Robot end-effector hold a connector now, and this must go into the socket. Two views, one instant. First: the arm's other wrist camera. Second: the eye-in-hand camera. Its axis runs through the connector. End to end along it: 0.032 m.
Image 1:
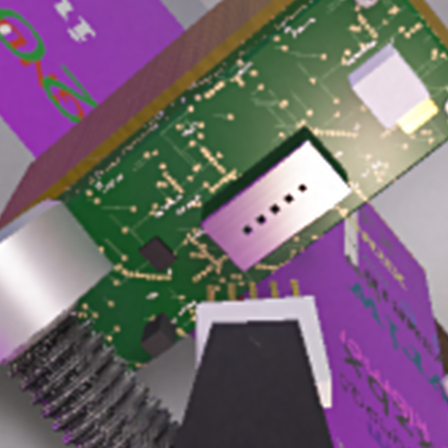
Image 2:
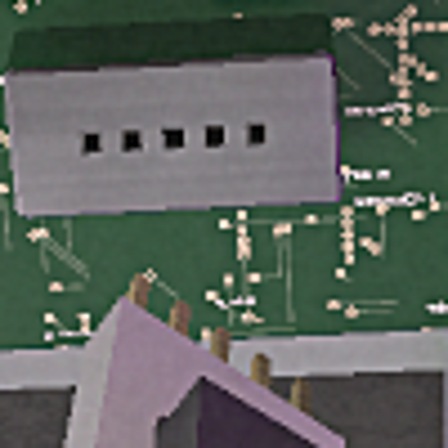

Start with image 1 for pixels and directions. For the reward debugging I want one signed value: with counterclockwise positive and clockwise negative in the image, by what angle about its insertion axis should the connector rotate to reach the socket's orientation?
38°
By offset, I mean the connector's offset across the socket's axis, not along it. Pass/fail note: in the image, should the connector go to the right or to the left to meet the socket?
To the right
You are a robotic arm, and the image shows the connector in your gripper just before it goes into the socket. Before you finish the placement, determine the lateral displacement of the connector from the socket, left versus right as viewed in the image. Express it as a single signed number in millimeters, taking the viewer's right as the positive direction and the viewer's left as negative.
-4.3 mm
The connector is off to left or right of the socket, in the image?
Left
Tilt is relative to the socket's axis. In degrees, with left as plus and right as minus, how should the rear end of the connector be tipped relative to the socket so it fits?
+3°
